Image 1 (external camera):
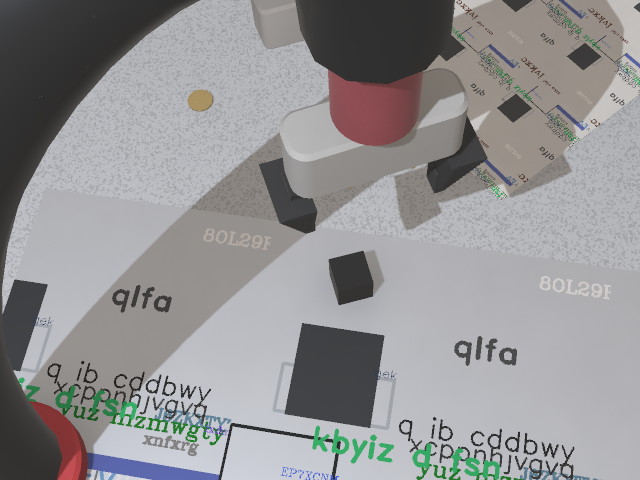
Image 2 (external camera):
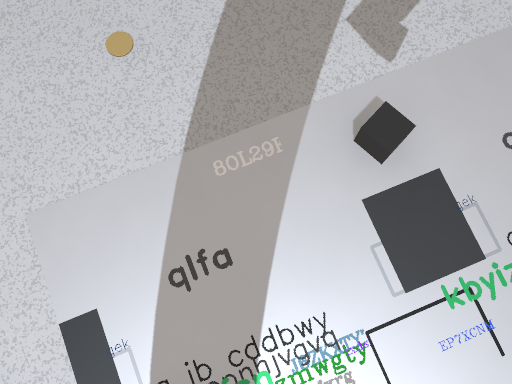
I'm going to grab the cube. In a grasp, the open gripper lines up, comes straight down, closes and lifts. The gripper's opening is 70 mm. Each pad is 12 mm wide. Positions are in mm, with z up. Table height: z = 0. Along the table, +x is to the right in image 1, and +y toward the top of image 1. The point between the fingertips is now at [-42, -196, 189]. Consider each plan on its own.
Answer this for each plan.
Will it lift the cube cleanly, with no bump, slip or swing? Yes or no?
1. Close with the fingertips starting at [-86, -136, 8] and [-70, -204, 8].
No
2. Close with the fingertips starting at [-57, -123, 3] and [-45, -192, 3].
Yes
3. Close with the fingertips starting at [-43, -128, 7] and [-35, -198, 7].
Yes
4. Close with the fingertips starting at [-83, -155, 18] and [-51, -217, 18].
No
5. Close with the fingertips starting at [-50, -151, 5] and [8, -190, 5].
No
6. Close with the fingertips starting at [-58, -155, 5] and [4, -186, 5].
No
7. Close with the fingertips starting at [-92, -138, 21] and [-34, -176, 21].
Yes
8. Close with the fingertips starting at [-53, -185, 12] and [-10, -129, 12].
No
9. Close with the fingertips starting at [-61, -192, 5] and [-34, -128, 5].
Yes
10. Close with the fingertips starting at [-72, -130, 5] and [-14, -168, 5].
No
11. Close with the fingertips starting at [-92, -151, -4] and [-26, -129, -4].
No
